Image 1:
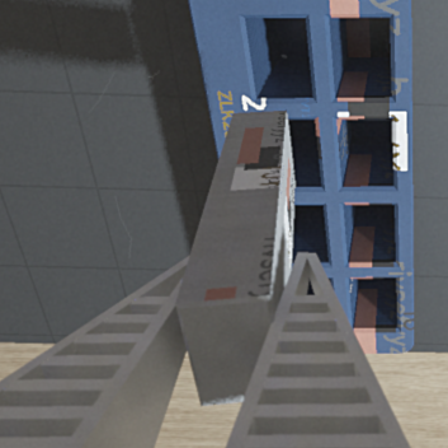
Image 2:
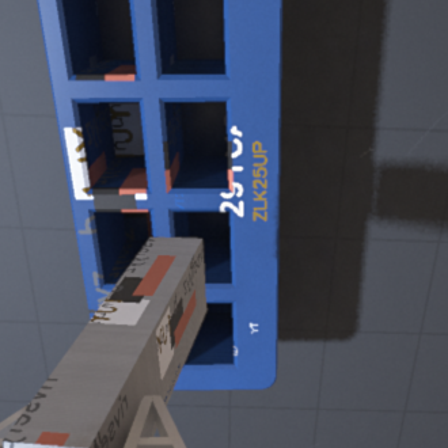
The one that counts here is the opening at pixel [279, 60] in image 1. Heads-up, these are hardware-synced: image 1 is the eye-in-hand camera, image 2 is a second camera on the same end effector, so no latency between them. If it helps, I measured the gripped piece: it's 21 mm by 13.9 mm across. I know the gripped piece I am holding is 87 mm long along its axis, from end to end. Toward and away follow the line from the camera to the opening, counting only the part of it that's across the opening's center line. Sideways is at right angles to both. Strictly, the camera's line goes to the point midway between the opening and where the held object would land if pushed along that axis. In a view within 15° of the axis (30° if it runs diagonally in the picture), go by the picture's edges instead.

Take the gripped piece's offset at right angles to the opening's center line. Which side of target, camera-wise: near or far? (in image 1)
Far.
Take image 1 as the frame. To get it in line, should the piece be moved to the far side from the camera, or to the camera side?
To the camera side, 7 mm.
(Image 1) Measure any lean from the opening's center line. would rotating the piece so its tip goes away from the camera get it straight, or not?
no
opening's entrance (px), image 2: (203, 250)
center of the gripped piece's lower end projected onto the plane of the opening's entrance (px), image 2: (193, 220)
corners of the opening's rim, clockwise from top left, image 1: (243, 19), (305, 18), (312, 99), (255, 99)
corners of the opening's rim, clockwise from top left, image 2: (172, 212), (229, 212), (232, 285), (178, 285)
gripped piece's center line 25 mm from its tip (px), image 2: (156, 316)
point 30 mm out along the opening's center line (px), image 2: (196, 285)
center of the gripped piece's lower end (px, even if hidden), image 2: (180, 273)
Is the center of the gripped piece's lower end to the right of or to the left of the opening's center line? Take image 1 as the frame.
right
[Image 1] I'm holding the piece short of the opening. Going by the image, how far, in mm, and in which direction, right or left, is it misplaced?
8 mm, right
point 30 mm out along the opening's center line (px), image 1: (261, 92)
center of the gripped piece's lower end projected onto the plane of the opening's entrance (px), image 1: (291, 91)
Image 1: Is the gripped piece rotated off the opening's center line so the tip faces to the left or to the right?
left
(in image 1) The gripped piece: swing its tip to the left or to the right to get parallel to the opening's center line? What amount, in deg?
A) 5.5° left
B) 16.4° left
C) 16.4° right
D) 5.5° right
D
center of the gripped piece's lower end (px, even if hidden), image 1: (265, 148)
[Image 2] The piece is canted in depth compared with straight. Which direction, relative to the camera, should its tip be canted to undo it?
Away from the camera
